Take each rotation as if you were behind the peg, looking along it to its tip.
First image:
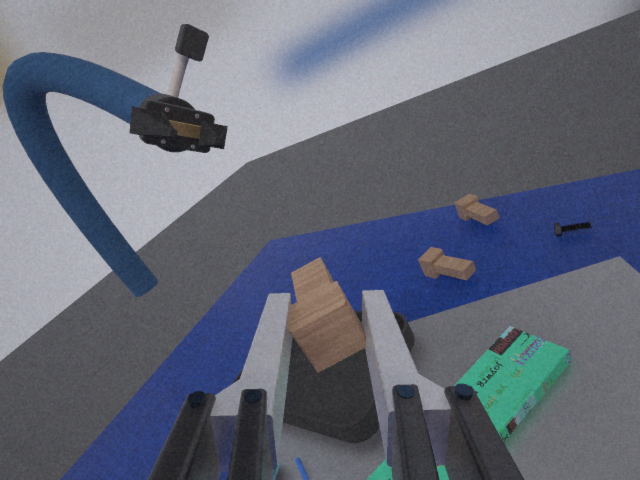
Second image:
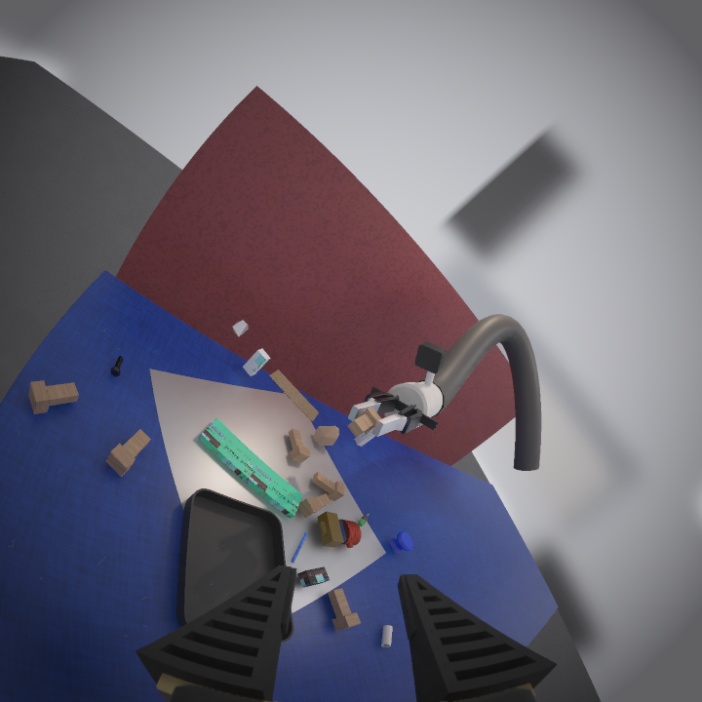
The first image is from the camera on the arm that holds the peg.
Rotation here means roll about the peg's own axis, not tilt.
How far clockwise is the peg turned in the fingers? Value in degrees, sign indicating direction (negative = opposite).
-25

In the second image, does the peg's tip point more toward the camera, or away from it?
toward

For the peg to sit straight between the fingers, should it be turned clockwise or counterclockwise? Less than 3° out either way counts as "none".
clockwise
